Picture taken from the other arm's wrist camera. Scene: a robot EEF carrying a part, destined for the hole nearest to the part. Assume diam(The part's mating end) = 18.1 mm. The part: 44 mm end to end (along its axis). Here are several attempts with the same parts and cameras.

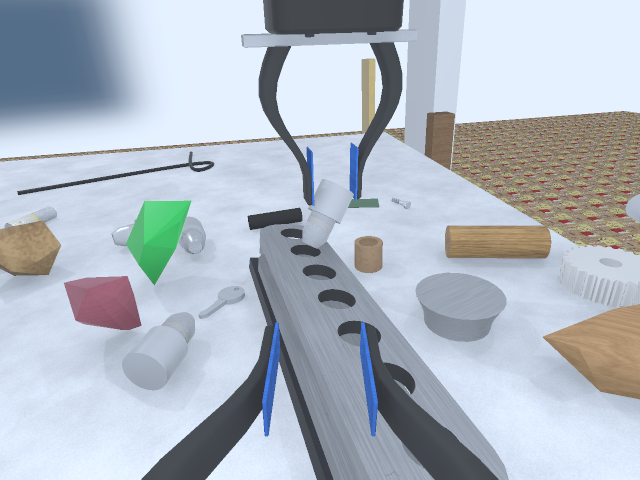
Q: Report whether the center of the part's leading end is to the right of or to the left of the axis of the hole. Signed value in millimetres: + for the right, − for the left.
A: +2
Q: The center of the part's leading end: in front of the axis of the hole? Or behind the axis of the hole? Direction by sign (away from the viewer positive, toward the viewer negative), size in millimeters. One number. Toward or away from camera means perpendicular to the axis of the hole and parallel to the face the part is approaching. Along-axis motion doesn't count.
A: +3
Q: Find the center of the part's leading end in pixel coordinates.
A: [309, 245]

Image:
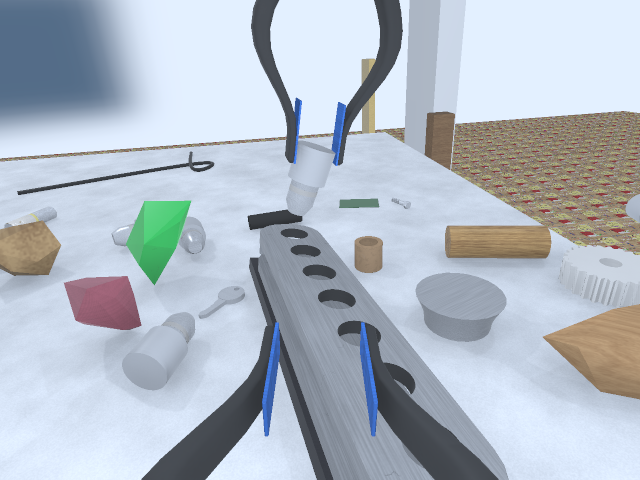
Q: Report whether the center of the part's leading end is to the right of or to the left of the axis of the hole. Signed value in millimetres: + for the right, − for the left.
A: -9
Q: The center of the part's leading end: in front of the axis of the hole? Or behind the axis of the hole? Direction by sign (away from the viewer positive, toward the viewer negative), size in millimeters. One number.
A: +1
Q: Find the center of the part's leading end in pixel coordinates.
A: [296, 212]

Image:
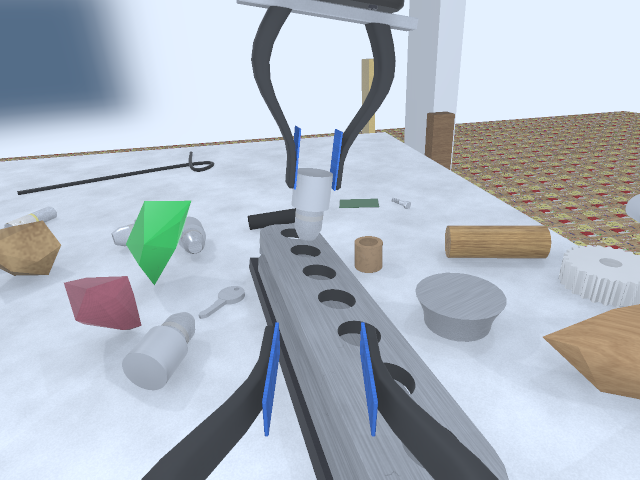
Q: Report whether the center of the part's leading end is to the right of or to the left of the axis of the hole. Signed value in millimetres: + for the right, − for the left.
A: 0
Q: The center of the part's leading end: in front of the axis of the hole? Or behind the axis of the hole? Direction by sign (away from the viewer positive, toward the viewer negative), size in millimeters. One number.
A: 0
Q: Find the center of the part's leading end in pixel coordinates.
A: [307, 237]

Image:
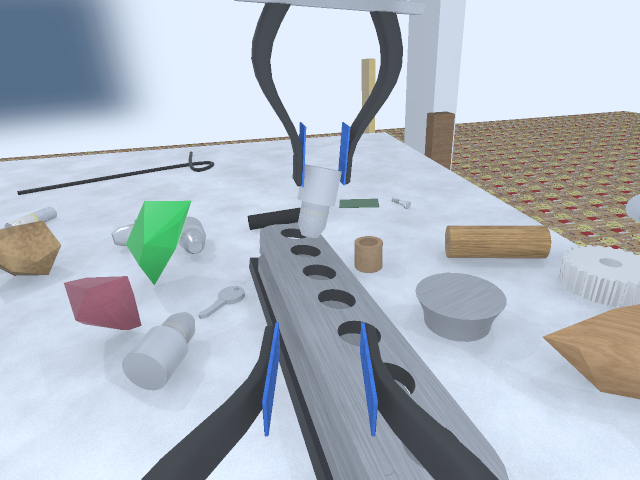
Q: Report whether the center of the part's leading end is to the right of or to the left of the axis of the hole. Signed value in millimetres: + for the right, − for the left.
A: +2
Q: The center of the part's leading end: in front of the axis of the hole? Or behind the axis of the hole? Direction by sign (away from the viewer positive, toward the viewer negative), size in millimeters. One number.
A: -7
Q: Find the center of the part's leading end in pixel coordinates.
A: [309, 235]
